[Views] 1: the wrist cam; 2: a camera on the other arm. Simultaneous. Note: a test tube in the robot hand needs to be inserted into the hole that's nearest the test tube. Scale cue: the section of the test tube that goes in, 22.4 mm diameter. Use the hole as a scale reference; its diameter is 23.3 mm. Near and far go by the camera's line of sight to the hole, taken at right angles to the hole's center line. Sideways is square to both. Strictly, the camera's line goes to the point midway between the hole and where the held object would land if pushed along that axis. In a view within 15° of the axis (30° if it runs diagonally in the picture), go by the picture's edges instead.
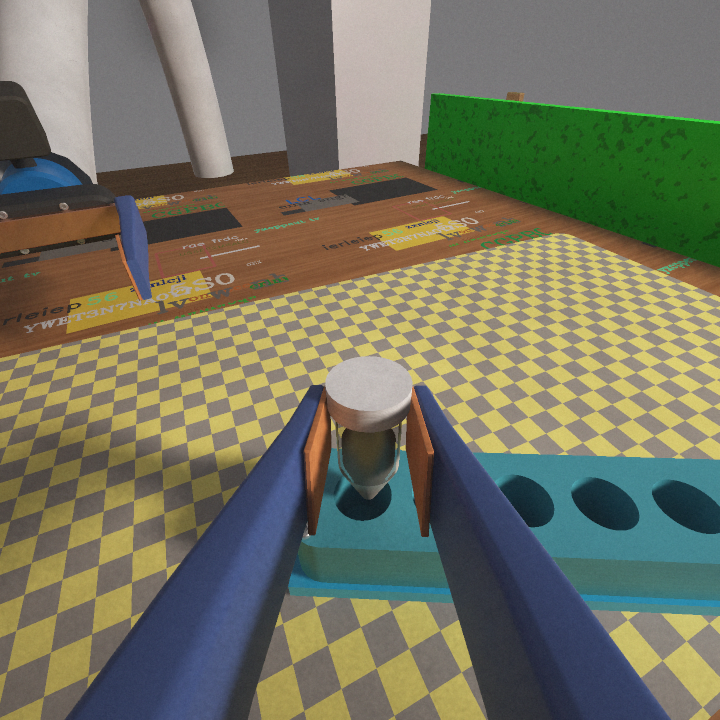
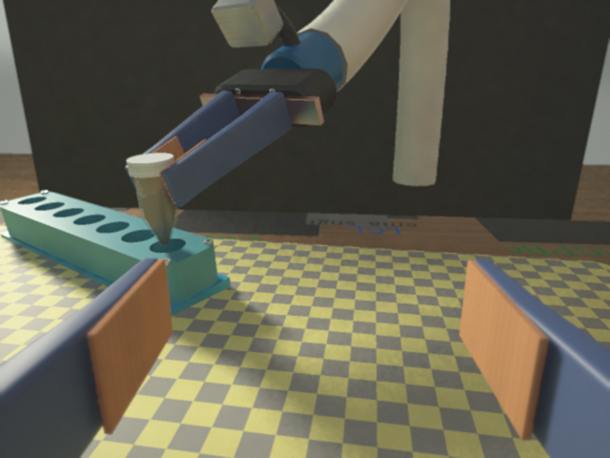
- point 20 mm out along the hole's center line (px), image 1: (362, 460)
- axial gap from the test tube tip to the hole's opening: 0 mm
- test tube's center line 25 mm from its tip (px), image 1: (368, 451)
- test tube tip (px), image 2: (165, 244)
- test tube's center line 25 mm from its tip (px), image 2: (159, 208)
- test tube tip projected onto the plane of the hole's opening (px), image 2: (165, 244)
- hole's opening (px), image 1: (362, 493)
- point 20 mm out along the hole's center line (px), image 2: (162, 216)
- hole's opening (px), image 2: (167, 245)
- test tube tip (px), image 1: (368, 493)

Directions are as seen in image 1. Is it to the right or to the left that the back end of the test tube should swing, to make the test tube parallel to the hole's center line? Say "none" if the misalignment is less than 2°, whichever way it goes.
none
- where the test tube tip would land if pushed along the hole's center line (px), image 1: (368, 493)

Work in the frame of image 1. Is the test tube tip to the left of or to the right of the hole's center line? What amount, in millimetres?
right, 2 mm

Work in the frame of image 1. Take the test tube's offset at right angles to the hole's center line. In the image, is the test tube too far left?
No
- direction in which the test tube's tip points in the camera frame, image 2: [0.04, 0.92, 0.38]

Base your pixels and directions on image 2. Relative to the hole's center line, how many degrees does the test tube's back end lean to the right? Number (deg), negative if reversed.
0
